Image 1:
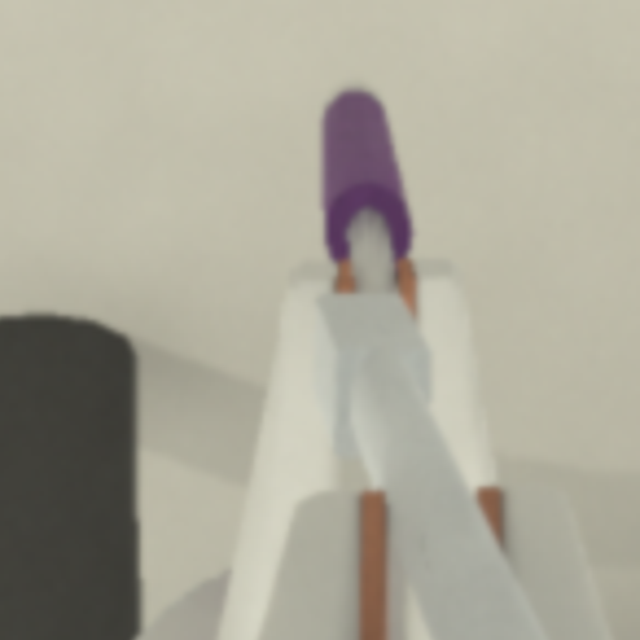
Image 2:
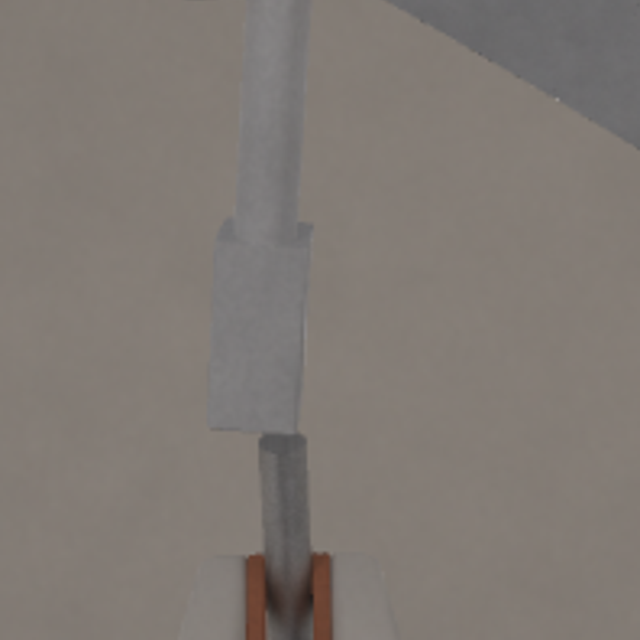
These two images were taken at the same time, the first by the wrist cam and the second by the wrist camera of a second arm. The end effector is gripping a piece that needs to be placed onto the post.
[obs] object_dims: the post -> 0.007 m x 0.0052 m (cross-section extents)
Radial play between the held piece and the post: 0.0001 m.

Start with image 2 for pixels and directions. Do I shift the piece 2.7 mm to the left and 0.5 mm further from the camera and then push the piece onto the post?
Not yet. That move goes the wrong way. Swing the piece's tail end 6° to the left, pivoting on its leading end. Turn it 4° anticlockwise, as seen from its tail end. Shift the piece 2.7 mm to the right and 0.5 mm further from the camera. Then push it straight on.
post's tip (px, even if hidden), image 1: (380, 328)
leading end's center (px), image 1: (357, 343)
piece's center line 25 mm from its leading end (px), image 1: (390, 422)
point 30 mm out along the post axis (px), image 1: (392, 416)
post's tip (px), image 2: (282, 441)
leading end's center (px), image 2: (255, 414)
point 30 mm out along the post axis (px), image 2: (268, 161)
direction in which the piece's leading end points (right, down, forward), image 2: [-0.06, 0.96, 0.28]
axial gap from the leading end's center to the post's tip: 3.4 mm
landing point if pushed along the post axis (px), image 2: (257, 444)
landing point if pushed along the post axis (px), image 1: (356, 334)
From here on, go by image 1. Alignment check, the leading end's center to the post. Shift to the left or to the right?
right
